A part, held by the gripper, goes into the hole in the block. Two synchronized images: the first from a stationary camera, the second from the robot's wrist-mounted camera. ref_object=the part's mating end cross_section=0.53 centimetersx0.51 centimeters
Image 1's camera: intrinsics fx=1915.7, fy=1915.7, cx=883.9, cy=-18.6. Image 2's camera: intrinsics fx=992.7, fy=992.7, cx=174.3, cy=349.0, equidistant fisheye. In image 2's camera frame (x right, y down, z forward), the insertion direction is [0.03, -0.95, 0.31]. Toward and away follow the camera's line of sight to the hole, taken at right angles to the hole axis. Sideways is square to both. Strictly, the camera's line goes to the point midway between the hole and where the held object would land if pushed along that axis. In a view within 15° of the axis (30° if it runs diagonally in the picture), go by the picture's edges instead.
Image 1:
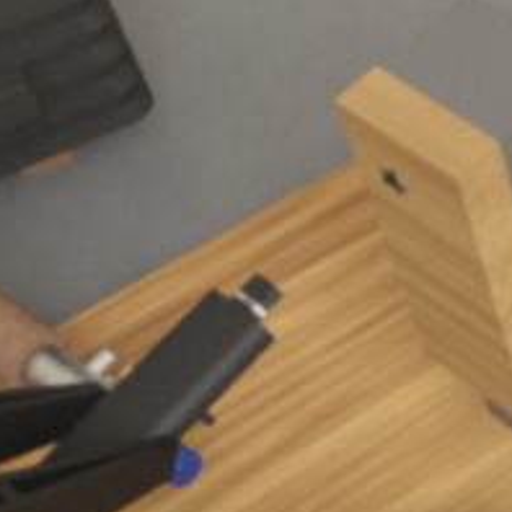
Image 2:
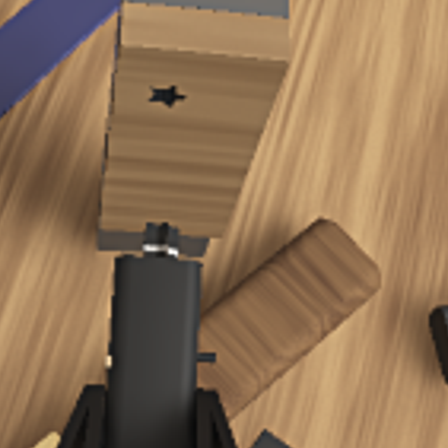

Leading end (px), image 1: (271, 284)
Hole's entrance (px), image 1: (392, 181)
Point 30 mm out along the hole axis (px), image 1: (230, 320)
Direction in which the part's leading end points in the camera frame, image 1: [0.59, -0.68, 0.43]
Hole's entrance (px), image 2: (166, 96)
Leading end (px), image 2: (160, 226)
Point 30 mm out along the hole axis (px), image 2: (158, 272)
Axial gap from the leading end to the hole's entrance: 23 mm
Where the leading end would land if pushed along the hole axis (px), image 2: (166, 95)
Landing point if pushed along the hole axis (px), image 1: (392, 181)
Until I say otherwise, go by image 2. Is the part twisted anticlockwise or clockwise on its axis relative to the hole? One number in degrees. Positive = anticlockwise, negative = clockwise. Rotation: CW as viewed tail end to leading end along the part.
0
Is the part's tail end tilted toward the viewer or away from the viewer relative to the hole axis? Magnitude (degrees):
9° away
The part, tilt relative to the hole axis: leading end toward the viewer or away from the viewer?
Toward
